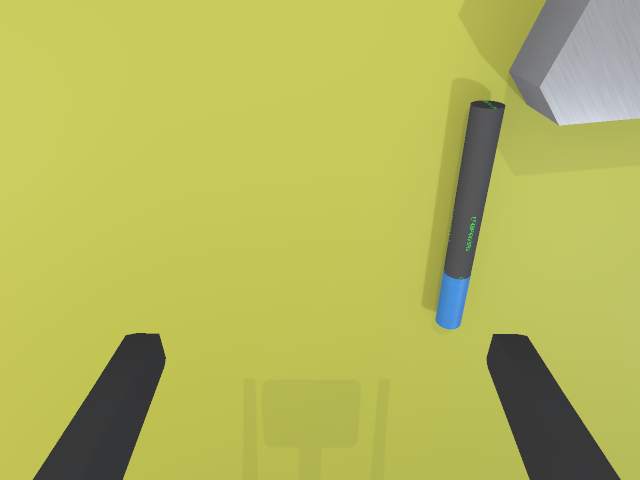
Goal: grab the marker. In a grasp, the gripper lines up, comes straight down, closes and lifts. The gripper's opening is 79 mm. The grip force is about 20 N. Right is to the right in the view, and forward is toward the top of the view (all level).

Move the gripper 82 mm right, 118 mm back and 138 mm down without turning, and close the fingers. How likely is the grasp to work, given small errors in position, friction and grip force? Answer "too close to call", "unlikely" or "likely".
likely
